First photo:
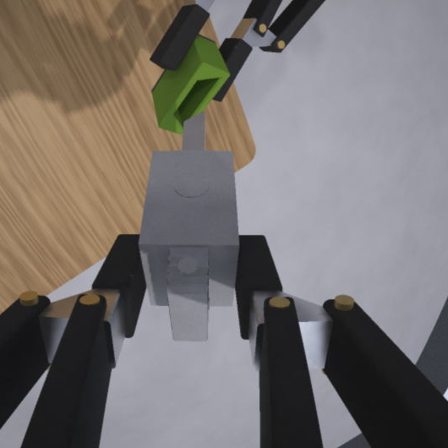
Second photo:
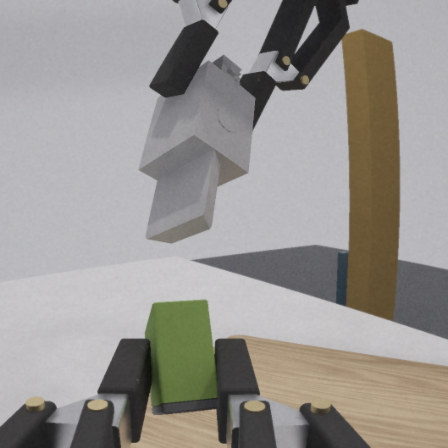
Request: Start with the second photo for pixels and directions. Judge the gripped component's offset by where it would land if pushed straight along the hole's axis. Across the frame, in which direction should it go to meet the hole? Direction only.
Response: left

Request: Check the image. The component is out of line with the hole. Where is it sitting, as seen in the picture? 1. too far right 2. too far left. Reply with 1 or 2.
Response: 1

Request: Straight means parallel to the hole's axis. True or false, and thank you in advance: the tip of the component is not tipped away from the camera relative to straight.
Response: True

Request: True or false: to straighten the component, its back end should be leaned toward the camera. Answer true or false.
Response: true

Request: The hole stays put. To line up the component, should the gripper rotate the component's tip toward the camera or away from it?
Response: Rotate the tip 2° away from the camera.

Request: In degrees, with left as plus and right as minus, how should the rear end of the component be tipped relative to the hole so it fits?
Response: +14°
